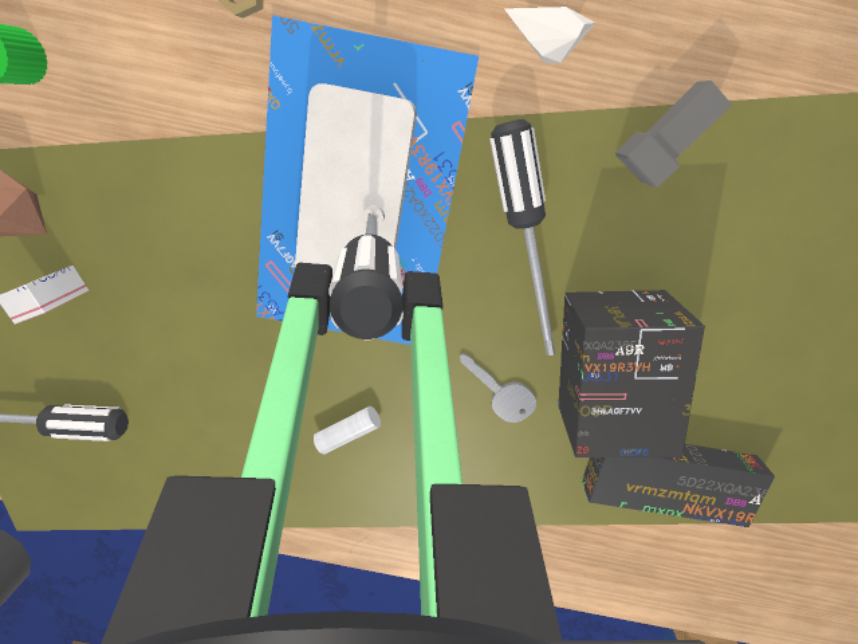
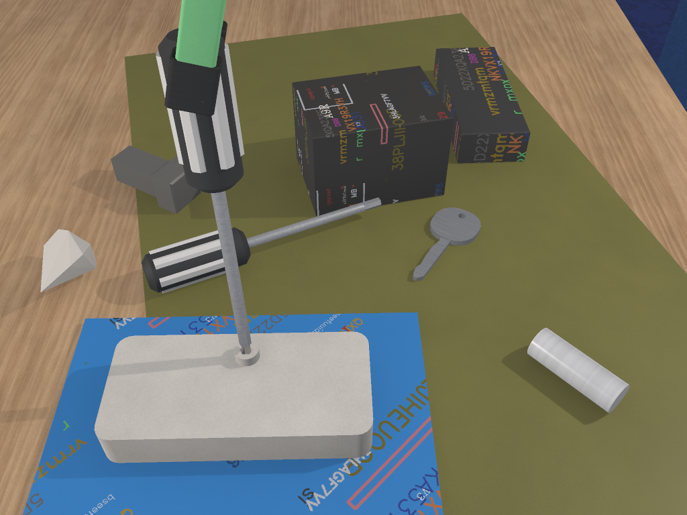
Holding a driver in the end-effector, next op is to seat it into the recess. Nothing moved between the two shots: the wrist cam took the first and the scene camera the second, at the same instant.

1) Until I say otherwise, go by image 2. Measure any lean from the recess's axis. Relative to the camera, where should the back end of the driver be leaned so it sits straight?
Toward the camera

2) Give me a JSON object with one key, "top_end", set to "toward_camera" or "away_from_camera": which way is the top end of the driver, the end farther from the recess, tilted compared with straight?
{"top_end": "away_from_camera"}
